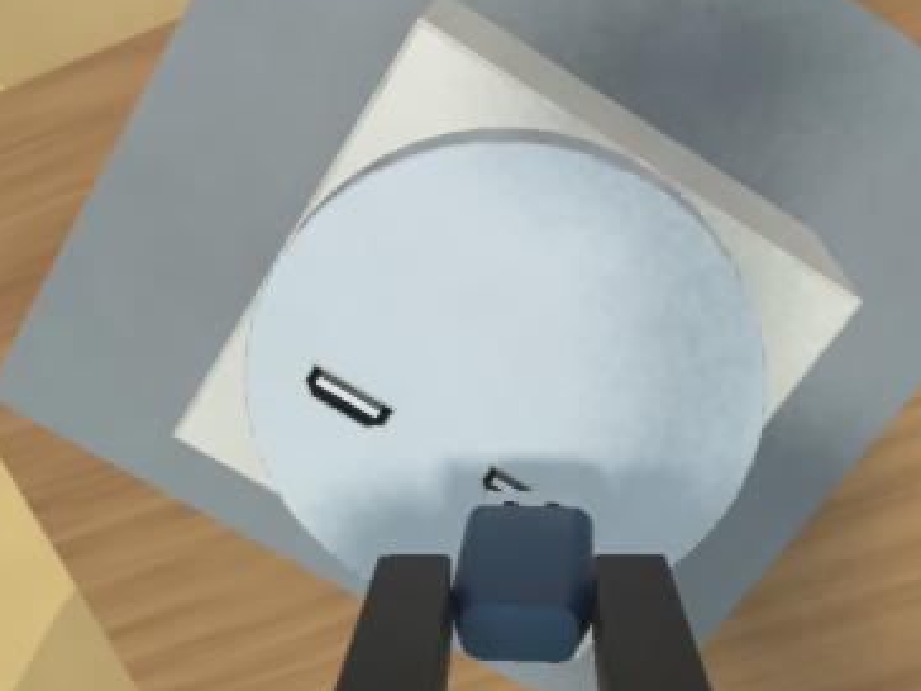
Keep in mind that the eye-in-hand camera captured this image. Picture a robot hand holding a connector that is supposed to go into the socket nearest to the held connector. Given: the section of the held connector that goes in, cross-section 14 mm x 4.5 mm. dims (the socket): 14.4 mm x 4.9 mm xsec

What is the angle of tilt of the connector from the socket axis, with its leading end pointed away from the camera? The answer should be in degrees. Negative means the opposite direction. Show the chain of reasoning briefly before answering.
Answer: If it were straight, the connector would be seen about 30° from end-on
It's seen about 29° from end-on
Its back end leans 30 - 29 = 1° nearer to the camera, so its leading end points further from the camera
=> 1
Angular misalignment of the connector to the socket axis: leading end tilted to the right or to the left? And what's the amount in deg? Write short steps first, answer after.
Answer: Leading end at (533, 504)
30 mm back along its center line: (520, 620)
If it were straight, that would be at (528, 625)
The difference has a component of 8.8 px to the left
At about 7.89 px/mm, that's 8.8 / 7.89 = 1.1 mm
Its back end leans asin(1.1 / 30) = 2° that way, so its leading end points to the right
=> right, 2 degrees
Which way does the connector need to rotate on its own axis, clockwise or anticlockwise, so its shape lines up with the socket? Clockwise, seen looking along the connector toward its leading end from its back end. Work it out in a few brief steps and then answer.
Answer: Across its leading end, its midline runs from (486, 502) to (579, 505)
Matched to the socket, that would run from (493, 480) to (571, 527)
So it's rolled about 33° anticlockwise
=> clockwise
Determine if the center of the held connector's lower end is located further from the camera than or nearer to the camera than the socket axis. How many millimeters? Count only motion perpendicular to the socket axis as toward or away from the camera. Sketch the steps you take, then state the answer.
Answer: Leading end at (533, 504), socket at (521, 499)
Gap along the axis ≈ 14.7 mm
Pushed straight in, it lands at (534, 457)
Its miss has a component of 42.4 px nearer to the camera
Scale that way ≈ 5.39 px/mm
Offset = 42.4 / 5.39 = 7.9 mm
=> nearer, 7.9 mm
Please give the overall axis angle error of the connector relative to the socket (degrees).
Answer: 3 degrees
